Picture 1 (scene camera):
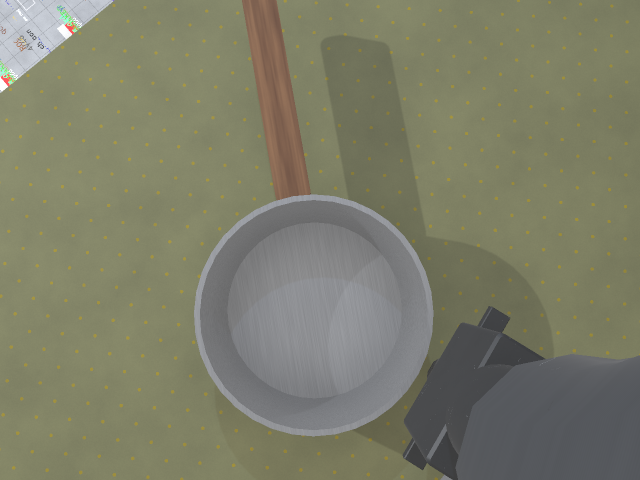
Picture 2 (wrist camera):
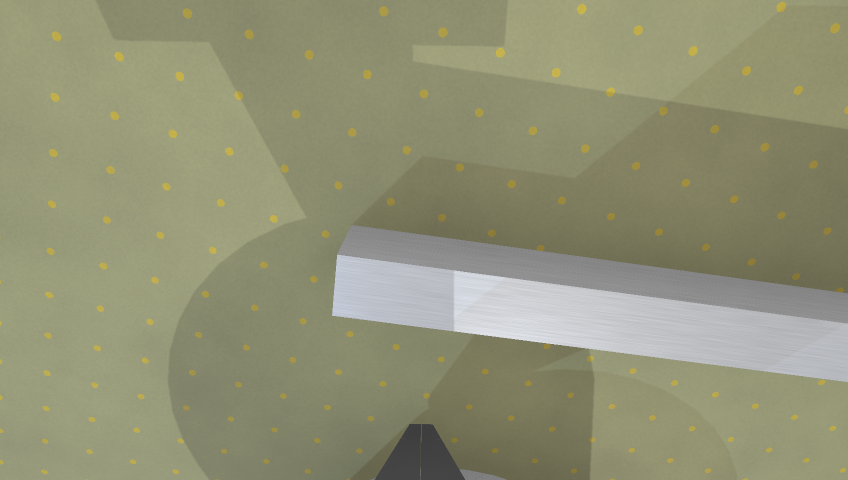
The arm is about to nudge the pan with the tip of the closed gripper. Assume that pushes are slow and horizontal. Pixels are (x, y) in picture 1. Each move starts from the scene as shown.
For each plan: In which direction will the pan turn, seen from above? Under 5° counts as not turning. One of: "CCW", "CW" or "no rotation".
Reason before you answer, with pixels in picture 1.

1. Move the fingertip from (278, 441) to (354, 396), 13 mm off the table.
Center of mass: (311, 293)
Looking along the push, its line passes 72 mm right of the center of mass.
Pushing on the right turns it counterclockwise.
Answer: CCW

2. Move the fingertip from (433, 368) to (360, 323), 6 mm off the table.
Center of mass: (311, 293)
The line of the push goes through the center of mass.
That leaves almost no lever to turn it.
Answer: no rotation
